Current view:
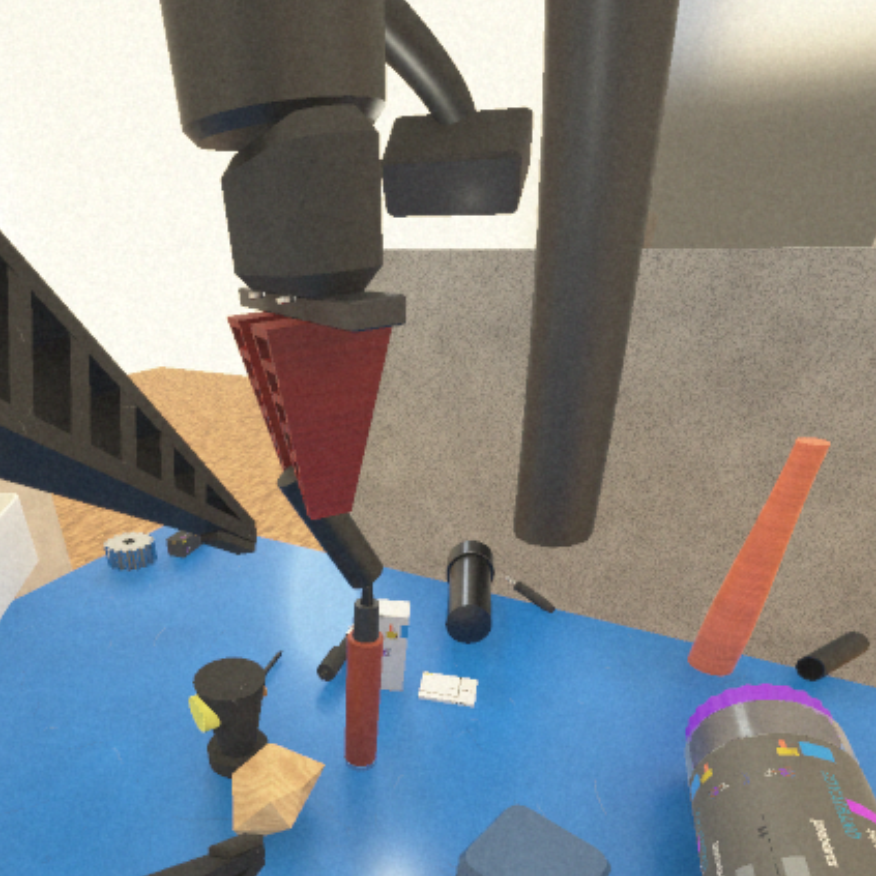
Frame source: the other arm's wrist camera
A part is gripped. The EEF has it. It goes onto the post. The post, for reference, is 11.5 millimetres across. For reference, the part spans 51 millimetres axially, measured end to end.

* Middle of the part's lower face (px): (366, 575)
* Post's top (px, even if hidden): (368, 579)
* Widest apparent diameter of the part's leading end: 39 px
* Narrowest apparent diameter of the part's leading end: 20 px
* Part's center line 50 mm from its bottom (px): (296, 474)
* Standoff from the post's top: 4 mm
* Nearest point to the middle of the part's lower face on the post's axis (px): (368, 570)
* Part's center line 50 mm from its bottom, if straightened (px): (372, 445)
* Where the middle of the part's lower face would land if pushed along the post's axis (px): (366, 584)
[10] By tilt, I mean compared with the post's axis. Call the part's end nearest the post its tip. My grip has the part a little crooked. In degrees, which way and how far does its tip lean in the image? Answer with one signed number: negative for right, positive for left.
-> -31°
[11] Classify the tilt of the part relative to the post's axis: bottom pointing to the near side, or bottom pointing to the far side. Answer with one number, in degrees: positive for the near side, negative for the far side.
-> -10
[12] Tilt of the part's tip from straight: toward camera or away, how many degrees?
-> Away, 10°
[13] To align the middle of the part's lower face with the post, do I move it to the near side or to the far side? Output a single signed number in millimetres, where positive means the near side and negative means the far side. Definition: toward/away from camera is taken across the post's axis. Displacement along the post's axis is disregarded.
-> -5
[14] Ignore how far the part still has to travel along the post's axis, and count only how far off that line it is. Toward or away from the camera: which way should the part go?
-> Away from the camera
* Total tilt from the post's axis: 33 degrees
